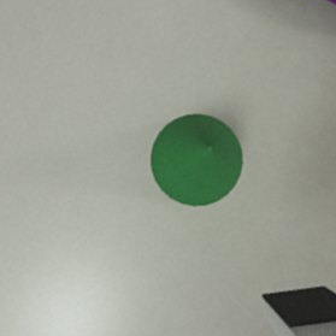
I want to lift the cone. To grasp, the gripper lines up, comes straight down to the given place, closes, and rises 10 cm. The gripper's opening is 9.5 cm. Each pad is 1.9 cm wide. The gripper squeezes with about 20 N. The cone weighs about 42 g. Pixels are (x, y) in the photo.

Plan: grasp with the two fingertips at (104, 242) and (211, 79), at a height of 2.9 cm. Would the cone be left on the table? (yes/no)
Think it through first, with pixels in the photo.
Way in: clear.
The fingers overlap it by 1.7 cm from their tips.
They meet a corner or a slope.
That's too steep for friction to hold.
Answer: yes
